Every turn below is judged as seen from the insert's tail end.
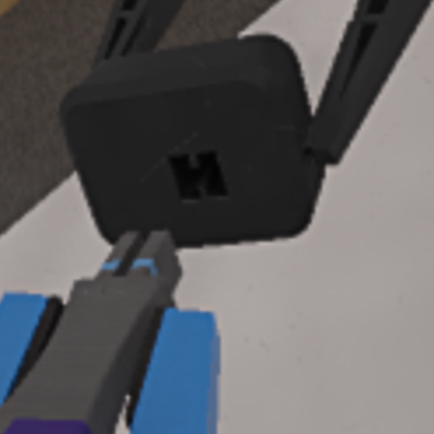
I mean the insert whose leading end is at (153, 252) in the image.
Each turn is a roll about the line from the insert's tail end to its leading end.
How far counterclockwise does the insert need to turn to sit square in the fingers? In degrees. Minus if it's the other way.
-12
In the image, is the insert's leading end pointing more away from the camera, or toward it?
away
